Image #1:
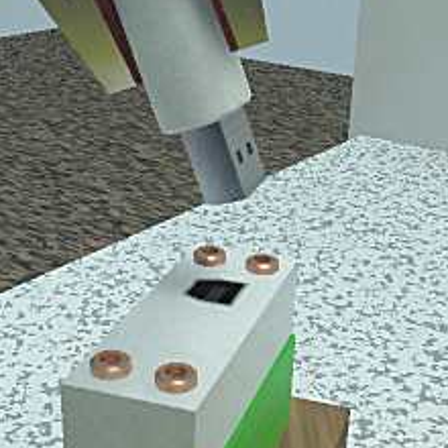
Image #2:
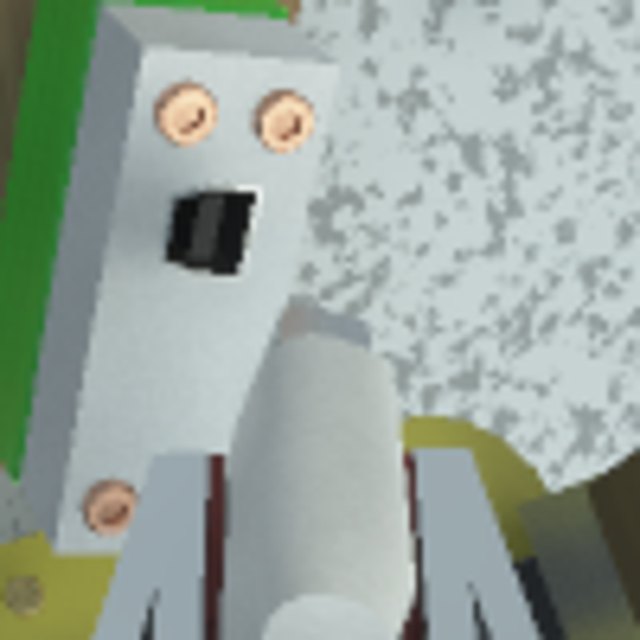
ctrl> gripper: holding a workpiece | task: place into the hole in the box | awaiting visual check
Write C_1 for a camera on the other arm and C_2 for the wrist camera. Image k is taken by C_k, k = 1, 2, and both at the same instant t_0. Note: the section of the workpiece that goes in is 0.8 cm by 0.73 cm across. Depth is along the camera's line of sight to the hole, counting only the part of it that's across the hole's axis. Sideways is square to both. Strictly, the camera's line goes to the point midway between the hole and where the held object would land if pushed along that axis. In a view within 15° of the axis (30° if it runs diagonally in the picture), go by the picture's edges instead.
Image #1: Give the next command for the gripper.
Tilt the workpiece's back end 21 deg right and 4 deg toward the camera, pivoting on its tip. Roll it 7 deg counterclockwise, as seen from its back end. Shift the workpiece 2.6 mm left and 4.0 mm away from the camera. Then push it straight in.
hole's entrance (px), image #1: (214, 290)
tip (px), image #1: (235, 194)
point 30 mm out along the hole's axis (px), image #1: (219, 101)
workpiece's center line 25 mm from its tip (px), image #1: (176, 25)
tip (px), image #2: (311, 349)
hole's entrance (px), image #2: (209, 231)
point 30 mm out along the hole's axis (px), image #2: (335, 386)
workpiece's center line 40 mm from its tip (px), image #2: (317, 621)
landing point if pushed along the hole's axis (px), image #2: (241, 263)
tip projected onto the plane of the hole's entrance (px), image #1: (231, 302)
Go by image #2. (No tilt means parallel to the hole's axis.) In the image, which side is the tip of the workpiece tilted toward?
Right
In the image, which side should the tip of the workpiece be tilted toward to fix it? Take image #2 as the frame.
Left
